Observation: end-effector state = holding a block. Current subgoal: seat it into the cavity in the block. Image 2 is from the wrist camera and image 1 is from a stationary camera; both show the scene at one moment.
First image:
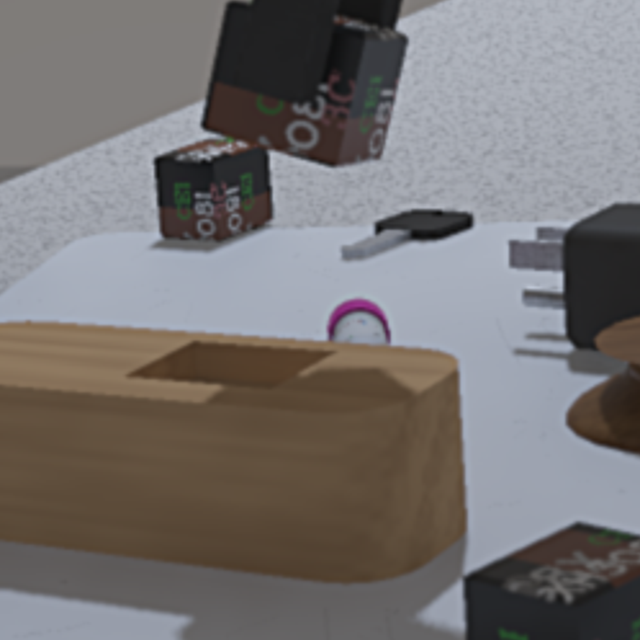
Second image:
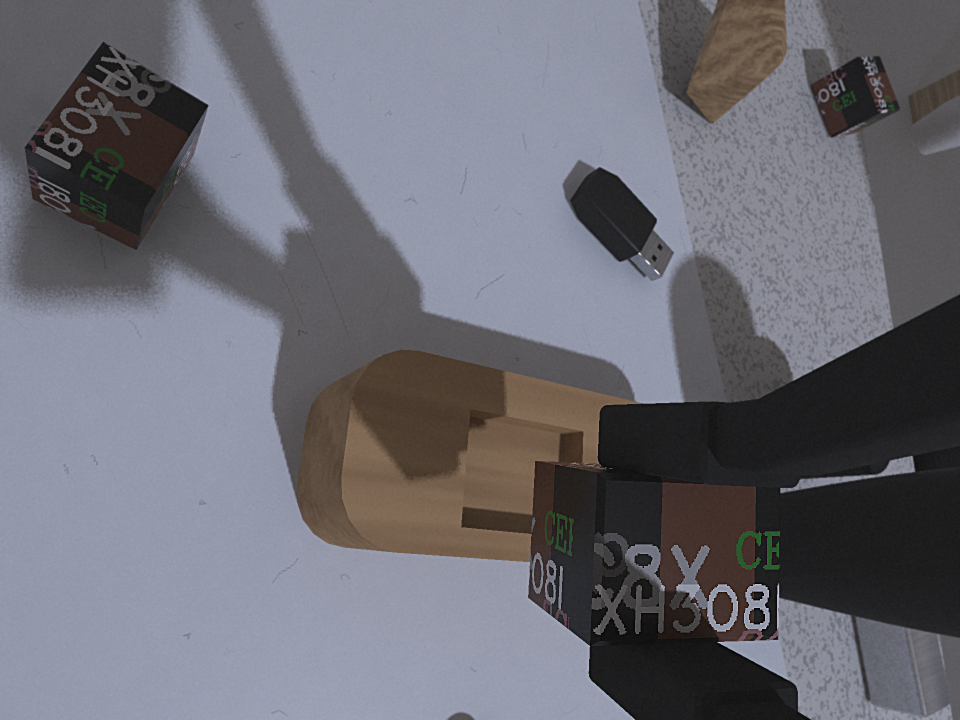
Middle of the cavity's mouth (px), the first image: [230, 364]
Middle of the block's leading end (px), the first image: [290, 147]
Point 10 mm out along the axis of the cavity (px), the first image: [225, 308]
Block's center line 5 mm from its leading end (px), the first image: [296, 118]
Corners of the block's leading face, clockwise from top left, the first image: [205, 131], [249, 126], [374, 162], [333, 168]
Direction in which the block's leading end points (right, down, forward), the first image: [-0.21, 0.94, 0.28]
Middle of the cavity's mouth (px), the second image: [526, 475]
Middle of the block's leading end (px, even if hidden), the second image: [608, 529]
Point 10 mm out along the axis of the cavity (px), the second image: [555, 472]
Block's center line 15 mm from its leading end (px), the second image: [661, 548]
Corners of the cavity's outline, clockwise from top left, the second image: [470, 409], [583, 431], [580, 538], [461, 527]
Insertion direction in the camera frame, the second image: [-0.51, 0.21, 0.84]
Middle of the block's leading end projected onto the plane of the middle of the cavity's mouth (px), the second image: [488, 527]
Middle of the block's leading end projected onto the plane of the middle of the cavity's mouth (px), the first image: [305, 349]

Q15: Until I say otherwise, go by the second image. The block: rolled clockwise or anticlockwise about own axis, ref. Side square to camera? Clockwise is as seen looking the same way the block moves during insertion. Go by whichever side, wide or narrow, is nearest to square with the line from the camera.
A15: Anticlockwise

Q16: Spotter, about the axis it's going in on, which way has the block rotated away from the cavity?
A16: Counterclockwise

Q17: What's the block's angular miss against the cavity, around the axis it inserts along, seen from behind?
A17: 5 degrees counterclockwise

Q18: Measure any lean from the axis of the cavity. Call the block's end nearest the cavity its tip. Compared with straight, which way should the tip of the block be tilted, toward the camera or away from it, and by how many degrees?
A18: Toward the camera, 15°

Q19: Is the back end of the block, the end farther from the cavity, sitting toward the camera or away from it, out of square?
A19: Toward the camera

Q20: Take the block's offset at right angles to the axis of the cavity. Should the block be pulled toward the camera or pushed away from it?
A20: pushed

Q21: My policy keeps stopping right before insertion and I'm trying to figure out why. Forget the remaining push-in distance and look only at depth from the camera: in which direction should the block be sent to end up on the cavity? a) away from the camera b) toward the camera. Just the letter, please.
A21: a

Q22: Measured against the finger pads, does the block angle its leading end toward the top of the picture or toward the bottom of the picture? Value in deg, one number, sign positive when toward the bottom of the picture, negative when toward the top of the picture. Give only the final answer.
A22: 0

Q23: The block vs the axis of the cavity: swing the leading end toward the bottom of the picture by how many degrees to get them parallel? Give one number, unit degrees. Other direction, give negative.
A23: 8

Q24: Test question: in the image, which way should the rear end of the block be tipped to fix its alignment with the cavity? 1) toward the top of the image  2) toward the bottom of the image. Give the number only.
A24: 1

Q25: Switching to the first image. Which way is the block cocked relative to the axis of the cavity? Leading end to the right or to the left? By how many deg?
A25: 17 deg left

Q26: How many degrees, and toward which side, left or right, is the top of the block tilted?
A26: 17 degrees, right
